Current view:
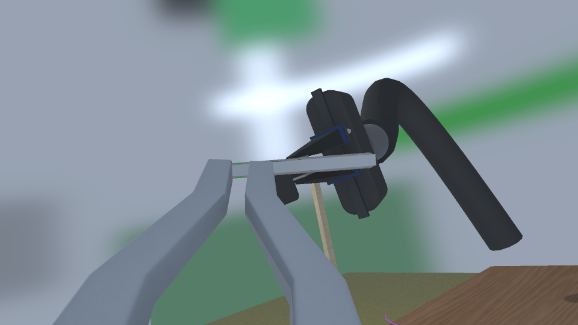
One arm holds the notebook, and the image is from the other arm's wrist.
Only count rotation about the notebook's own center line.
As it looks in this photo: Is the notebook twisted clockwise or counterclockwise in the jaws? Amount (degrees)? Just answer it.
16 degrees clockwise
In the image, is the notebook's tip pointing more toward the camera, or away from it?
Toward
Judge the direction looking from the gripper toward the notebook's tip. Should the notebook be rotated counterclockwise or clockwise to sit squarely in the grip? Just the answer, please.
Clockwise
